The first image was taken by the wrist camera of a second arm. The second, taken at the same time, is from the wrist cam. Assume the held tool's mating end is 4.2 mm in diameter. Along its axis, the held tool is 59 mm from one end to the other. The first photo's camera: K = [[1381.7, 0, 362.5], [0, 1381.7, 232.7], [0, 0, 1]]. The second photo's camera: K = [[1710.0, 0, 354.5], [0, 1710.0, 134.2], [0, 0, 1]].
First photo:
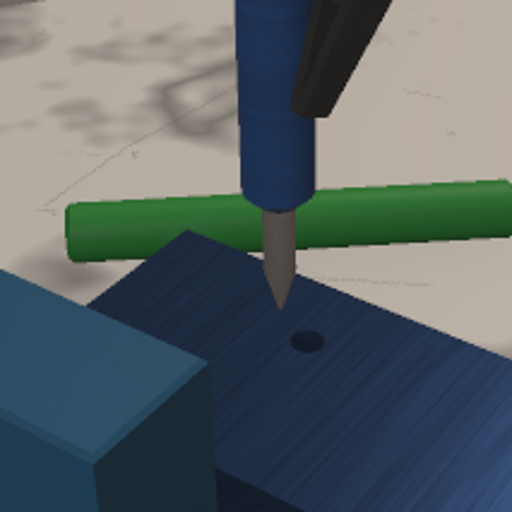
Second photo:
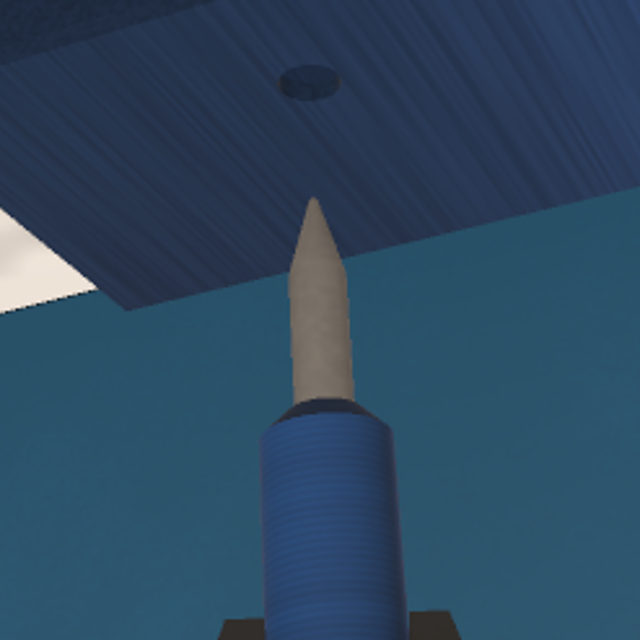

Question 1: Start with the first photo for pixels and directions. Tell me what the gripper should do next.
Shift the held tool 4 mm right and 2 mm farther from the camera. Then slide it straight in.
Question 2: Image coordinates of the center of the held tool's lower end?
(280, 307)
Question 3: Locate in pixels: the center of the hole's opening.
(307, 341)
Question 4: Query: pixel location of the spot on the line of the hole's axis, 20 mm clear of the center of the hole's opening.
(307, 221)
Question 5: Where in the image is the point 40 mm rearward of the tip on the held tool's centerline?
(275, 38)
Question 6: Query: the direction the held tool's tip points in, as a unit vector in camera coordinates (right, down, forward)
[-0.02, 0.81, 0.59]
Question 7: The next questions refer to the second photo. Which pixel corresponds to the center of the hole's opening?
(309, 83)
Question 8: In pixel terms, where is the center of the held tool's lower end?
(313, 200)
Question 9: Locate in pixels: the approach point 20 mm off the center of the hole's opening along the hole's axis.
(317, 321)
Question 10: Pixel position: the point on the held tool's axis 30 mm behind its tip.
(334, 596)
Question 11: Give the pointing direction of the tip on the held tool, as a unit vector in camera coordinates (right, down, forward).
[-0.06, -0.85, 0.53]
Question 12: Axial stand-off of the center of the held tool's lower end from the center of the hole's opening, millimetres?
8 mm
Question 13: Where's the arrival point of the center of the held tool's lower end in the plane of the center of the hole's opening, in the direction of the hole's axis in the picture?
(310, 114)
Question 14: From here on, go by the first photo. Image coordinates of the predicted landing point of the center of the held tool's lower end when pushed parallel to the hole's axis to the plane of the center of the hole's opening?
(281, 352)
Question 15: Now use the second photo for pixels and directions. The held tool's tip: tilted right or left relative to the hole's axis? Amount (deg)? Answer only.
Left, 1°
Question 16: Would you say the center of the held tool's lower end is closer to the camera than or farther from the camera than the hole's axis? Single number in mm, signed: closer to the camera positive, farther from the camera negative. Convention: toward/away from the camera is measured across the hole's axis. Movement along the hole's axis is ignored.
-4
